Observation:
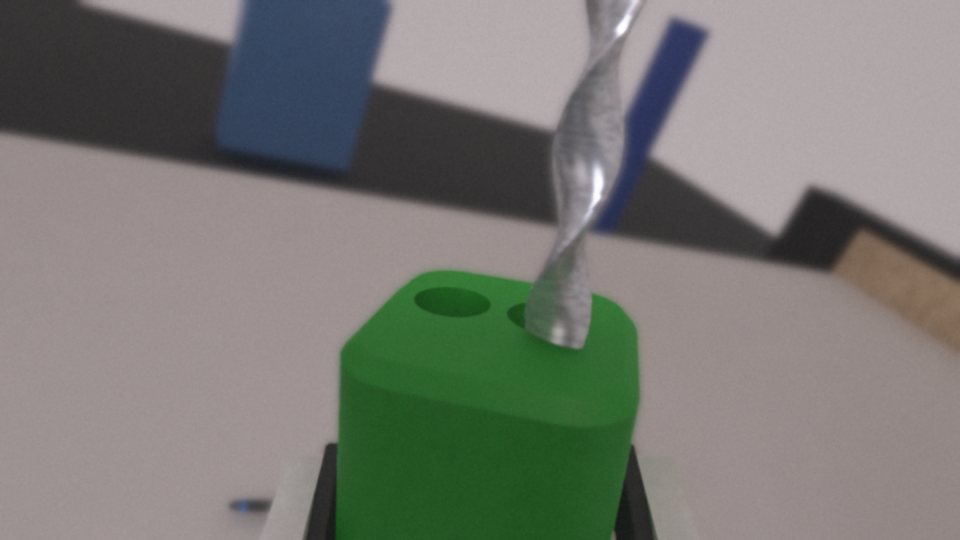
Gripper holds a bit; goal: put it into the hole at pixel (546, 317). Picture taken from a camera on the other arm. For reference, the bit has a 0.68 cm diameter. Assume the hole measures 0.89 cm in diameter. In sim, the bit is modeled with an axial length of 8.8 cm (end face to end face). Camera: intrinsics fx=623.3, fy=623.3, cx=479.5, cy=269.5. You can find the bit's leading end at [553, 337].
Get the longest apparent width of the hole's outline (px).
79 px
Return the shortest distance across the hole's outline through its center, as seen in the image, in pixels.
31 px
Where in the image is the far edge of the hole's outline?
[548, 303]
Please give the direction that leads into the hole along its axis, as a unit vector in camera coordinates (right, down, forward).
[-0.09, 0.94, 0.33]
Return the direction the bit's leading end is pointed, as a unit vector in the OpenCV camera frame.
[-0.14, 0.95, 0.27]
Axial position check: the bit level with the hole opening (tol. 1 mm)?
Yes
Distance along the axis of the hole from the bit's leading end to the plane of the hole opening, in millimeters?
0.3 mm
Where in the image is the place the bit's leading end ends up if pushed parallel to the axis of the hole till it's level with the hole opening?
[552, 339]
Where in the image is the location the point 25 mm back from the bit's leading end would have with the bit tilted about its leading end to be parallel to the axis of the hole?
[590, 88]
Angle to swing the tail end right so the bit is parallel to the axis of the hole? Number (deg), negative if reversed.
-2
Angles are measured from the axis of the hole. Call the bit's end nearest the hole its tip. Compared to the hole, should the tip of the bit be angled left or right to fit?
Right.
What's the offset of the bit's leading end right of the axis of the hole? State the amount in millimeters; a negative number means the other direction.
1.0
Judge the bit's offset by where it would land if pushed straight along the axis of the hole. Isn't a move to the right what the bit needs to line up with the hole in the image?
No
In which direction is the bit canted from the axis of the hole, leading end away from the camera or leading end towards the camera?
Towards
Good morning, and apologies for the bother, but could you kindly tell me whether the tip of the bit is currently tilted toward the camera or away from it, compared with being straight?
Toward
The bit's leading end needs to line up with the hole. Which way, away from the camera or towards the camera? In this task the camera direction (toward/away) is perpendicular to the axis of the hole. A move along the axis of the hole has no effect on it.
Away
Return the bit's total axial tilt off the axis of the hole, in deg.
4°
